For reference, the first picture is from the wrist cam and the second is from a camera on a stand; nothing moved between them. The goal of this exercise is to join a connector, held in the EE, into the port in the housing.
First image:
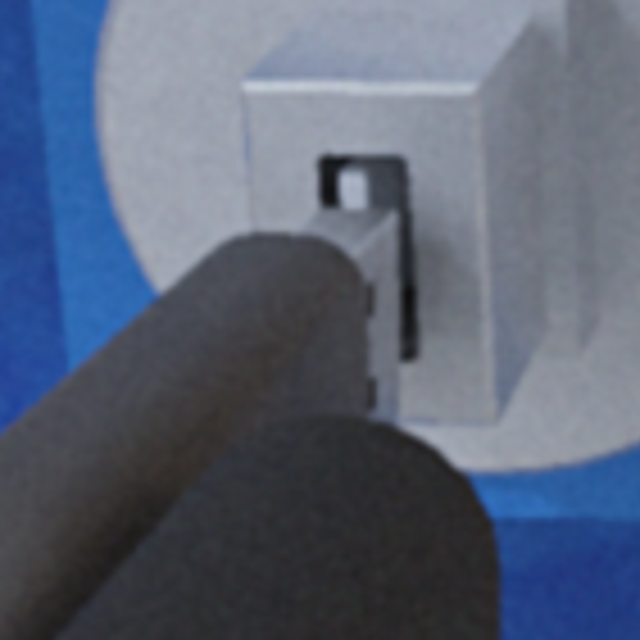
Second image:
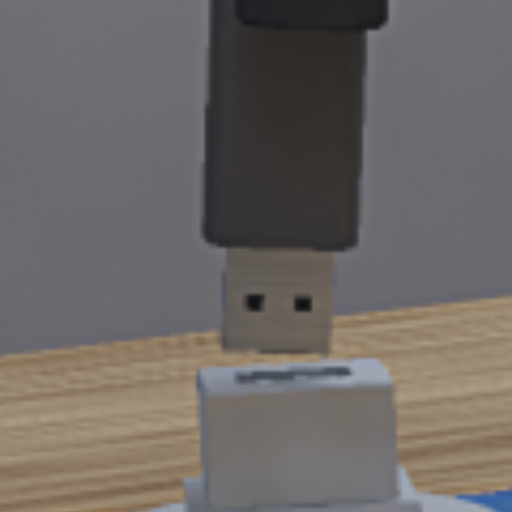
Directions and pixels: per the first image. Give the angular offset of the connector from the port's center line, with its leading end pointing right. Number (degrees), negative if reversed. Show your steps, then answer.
Leading end at (359, 311)
10 mm back along its center line: (300, 377)
If it were straight, that would be at (300, 394)
The difference has a component of 1.8 px right
At about 19.42 px/mm, that's 1.8 / 19.42 = 0.1 mm
Its rear end leans asin(0.1 / 10) = 1° that way, so its leading end points left
=> -1
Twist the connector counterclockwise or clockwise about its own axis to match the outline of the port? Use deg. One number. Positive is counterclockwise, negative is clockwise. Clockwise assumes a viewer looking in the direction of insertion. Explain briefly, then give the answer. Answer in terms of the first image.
Across its leading end, its midline runs from (318, 310) to (400, 313)
Matched to the port, that would run from (318, 311) to (400, 312)
So it's rolled about 1° clockwise
=> 1
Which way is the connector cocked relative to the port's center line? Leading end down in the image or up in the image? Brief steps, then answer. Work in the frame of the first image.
Leading end at (359, 311)
10 mm back along its center line: (300, 377)
If it were straight, that would be at (300, 394)
The difference has a component of 16.6 px up in the image
At about 17.83 px/mm, that's 16.6 / 17.83 = 0.9 mm
Its rear end leans asin(0.9 / 10) = 5° that way, so its leading end points down in the image
=> down
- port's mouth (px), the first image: (368, 259)
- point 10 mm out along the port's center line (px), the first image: (311, 336)
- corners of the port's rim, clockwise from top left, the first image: (315, 152), (408, 154), (421, 362), (330, 361)
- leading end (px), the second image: (275, 350)
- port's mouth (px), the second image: (293, 374)
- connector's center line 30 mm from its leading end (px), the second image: (285, 81)
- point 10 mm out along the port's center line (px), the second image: (288, 285)
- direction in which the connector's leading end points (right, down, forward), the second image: [-0.03, 0.99, 0.11]
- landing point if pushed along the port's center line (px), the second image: (276, 376)
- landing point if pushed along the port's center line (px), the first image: (375, 289)
